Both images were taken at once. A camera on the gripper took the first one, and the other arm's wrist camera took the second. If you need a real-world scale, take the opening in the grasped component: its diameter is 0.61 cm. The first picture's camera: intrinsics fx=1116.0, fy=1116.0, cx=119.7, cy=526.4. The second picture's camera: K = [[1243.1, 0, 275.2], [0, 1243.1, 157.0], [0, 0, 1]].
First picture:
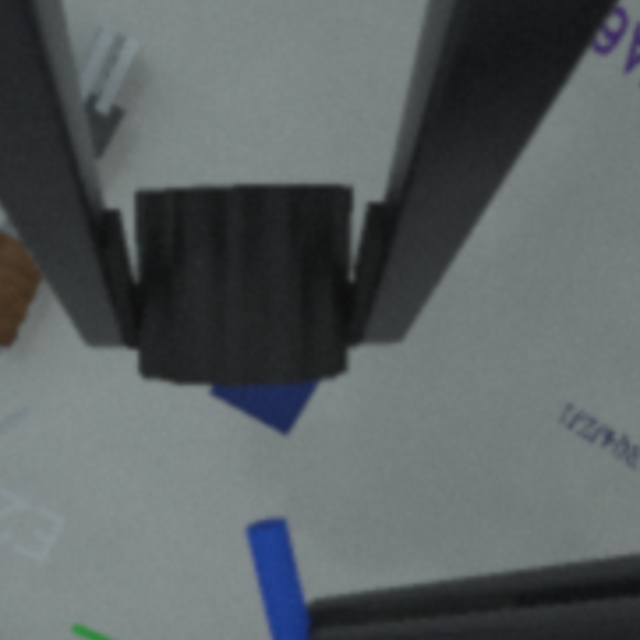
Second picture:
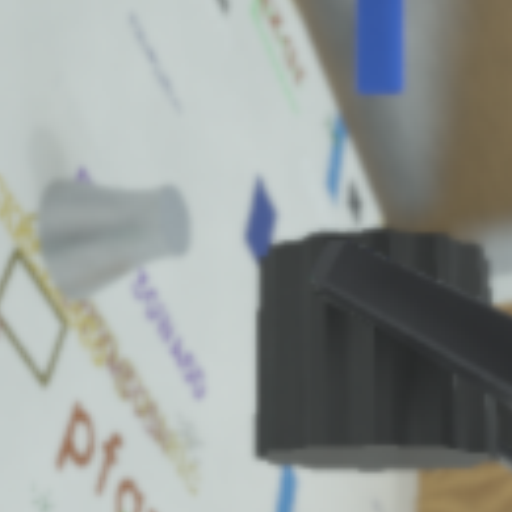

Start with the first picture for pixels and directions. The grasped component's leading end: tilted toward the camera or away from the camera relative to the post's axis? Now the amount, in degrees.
Away, 1°
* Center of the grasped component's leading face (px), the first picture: [241, 372]
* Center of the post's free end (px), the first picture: [265, 524]
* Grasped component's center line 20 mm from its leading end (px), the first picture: [242, 218]
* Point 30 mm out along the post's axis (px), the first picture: [214, 309]
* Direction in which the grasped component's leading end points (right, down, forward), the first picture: [0.02, 0.97, 0.26]
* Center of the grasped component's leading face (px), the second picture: [373, 260]
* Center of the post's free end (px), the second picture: [380, 91]
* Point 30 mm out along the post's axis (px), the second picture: [381, 335]
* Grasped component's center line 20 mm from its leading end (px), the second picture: [375, 427]
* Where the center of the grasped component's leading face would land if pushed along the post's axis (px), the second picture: [372, 89]
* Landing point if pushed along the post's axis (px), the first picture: [276, 519]
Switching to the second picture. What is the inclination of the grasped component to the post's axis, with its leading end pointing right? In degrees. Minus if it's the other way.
0
